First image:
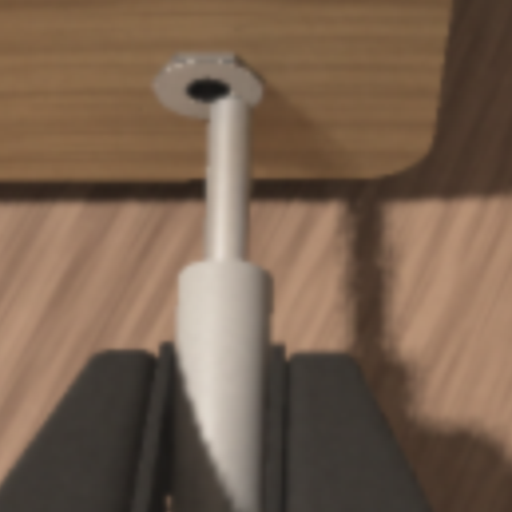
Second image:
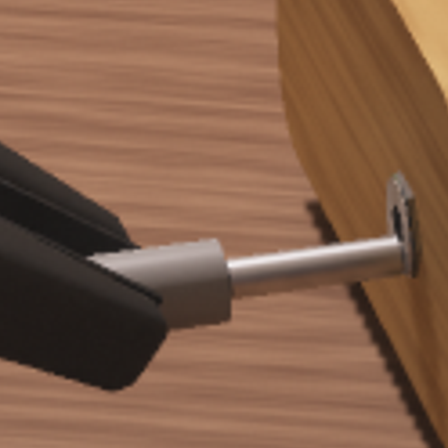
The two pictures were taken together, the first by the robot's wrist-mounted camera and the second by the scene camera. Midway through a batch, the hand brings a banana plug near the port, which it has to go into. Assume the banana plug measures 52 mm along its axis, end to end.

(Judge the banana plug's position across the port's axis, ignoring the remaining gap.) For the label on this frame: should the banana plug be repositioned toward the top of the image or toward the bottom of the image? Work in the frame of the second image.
Top

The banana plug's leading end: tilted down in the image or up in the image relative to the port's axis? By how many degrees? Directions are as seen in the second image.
0 deg

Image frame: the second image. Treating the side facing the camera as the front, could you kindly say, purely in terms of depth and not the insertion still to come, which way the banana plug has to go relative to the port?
Toward the back

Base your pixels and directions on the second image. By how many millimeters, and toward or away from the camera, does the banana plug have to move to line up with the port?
0.7 mm away from the camera.
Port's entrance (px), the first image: (208,90)
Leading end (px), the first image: (231,104)
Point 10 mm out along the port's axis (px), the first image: (204,186)
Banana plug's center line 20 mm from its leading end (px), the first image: (225,300)
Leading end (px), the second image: (403,255)
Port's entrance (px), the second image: (398,226)
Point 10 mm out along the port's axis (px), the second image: (298,240)
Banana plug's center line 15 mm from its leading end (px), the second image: (252,276)
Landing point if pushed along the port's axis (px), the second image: (404,255)
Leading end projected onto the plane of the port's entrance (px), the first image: (231,102)

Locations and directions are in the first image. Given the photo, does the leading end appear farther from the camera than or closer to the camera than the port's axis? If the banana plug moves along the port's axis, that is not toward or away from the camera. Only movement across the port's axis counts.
Farther
